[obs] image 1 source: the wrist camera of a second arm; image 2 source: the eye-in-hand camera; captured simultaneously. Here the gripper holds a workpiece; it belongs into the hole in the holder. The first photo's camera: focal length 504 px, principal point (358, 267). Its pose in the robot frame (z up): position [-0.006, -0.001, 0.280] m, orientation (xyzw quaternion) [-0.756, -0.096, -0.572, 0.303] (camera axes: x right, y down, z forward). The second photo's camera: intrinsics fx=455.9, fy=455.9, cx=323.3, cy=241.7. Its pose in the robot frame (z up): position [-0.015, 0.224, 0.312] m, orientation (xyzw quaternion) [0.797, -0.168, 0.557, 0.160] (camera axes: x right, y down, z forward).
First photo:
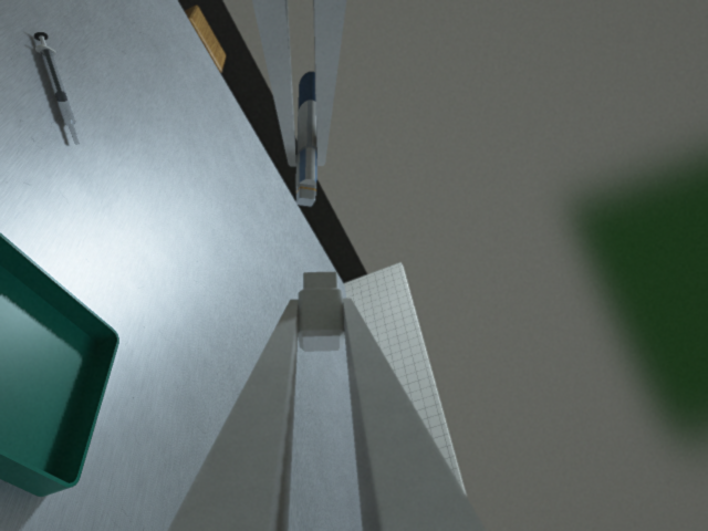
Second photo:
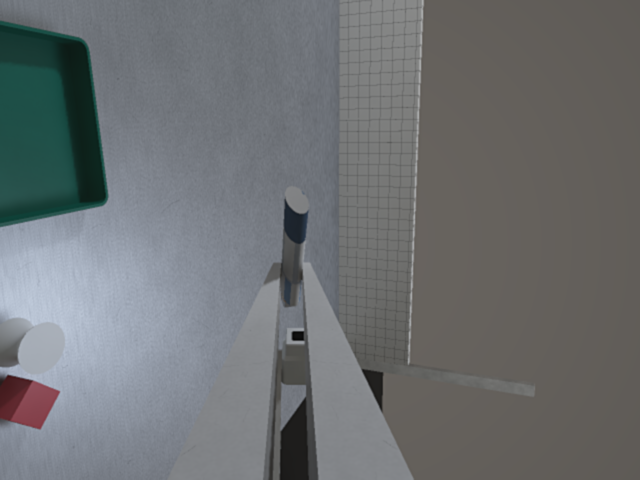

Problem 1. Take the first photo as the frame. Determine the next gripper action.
Tilt the workpiece's back end 14 deg away from the viewer, pivoting on its tip. Turn it 15 deg clockwise, as seen from its back end. Move the workpiece 0.0048 m to the right and 0.0100 m away from the viewer. Then guide it straight in.
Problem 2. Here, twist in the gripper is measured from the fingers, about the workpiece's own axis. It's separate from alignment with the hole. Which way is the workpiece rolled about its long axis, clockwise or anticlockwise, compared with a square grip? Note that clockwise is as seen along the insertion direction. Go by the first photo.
anticlockwise
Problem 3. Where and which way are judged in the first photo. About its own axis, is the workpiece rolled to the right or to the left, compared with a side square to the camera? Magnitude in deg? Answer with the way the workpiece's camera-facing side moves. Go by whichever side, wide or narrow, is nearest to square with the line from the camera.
Hard to tell from this view: probably between 6 deg left and 23 deg right. A closer look or another angle would help.
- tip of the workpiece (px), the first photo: (305, 202)
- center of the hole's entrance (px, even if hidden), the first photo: (320, 280)
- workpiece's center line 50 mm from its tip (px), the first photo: (308, 85)
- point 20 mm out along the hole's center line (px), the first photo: (319, 233)
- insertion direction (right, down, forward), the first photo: [0.06, 0.84, -0.54]
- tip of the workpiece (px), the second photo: (289, 301)
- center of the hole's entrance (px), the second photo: (298, 335)
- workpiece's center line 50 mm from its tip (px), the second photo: (296, 202)
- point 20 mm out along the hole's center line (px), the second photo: (300, 299)
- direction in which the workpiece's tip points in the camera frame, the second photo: [-0.10, 0.73, 0.68]
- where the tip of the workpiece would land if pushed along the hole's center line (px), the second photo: (288, 351)
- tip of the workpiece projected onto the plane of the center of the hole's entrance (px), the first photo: (305, 264)
